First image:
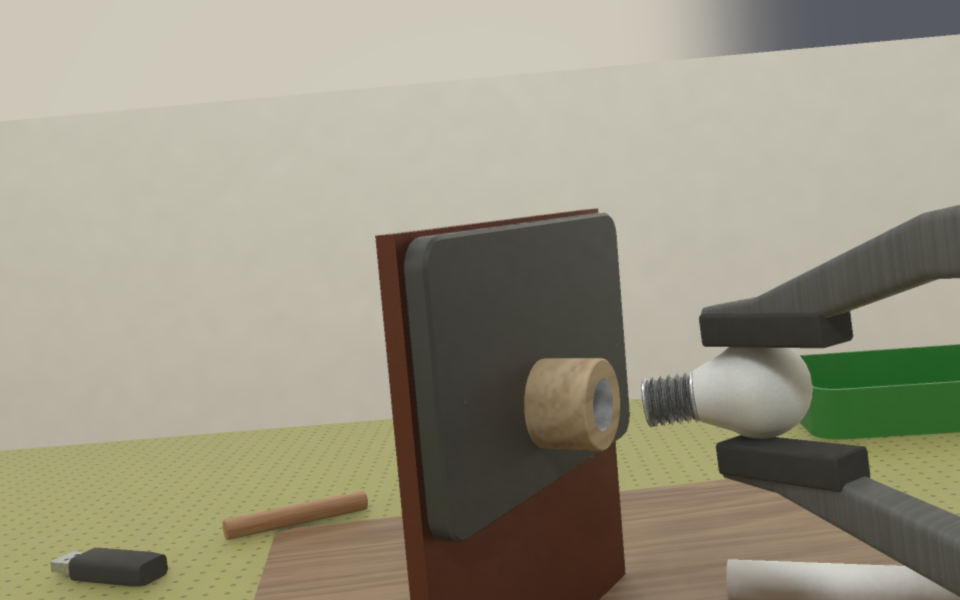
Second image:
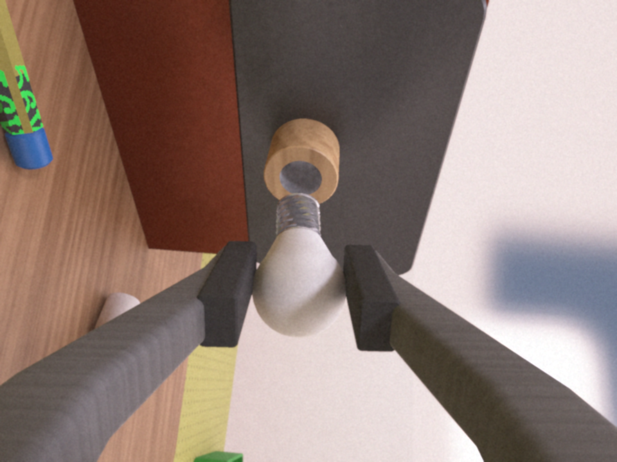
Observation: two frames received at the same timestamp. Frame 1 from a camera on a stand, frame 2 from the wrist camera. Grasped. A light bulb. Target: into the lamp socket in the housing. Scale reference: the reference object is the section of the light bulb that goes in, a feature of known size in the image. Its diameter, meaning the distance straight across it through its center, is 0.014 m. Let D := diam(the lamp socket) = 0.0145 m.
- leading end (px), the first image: [646, 403]
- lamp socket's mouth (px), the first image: [603, 404]
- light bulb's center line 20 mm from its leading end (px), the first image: [720, 393]
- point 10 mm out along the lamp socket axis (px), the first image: [637, 405]
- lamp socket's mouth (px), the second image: [300, 178]
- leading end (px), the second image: [297, 205]
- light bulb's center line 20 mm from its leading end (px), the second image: [298, 258]
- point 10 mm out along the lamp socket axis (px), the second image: [297, 196]
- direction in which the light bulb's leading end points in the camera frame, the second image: [-0.03, -0.82, 0.57]
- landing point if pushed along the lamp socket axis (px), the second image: [301, 183]
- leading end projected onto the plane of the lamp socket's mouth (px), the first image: [606, 402]
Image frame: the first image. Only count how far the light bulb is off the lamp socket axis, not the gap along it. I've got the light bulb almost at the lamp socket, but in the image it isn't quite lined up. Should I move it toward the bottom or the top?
bottom
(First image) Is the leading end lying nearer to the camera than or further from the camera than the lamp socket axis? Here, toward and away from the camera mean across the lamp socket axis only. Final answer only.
further
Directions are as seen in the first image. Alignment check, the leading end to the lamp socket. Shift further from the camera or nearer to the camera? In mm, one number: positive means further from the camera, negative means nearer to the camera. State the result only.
-2.0
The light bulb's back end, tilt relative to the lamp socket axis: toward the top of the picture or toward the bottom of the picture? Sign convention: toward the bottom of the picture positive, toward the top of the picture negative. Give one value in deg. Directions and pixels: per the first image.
-9
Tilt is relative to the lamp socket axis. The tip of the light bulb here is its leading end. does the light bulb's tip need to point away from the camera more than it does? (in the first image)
yes
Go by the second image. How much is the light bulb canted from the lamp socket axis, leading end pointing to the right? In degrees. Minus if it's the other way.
-7
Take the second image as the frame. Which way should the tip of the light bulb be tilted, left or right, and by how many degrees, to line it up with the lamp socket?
Right, 7 degrees
